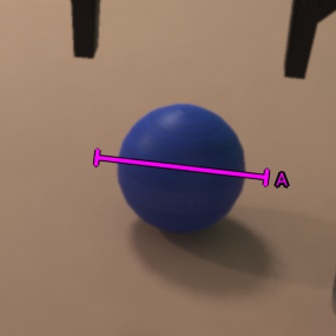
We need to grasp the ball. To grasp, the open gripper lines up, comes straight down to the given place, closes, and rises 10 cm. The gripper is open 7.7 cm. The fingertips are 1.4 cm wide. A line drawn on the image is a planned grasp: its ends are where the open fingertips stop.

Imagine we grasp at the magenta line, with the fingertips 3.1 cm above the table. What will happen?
It's held firmly, and lifts cleanly.
